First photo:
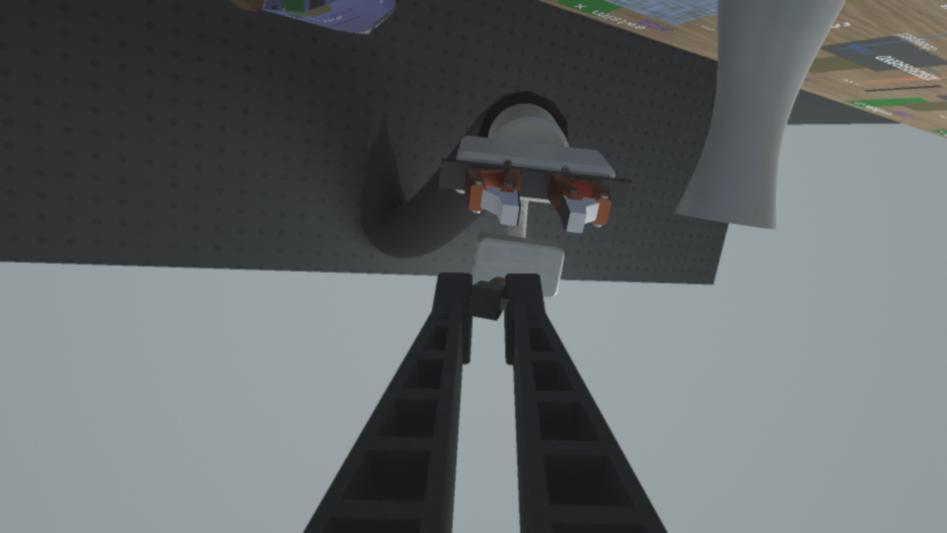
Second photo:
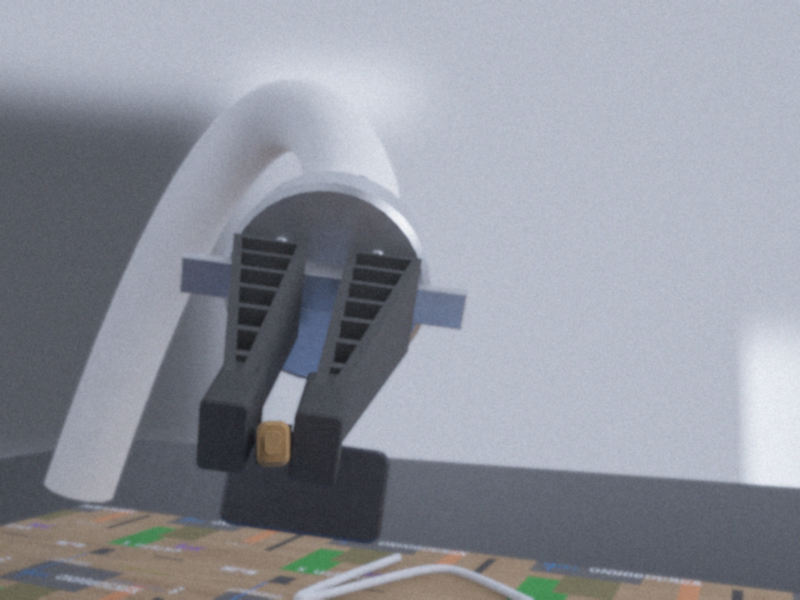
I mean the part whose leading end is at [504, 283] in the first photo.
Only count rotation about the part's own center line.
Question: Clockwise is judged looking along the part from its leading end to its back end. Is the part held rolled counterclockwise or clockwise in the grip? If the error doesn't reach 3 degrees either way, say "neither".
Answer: Counterclockwise
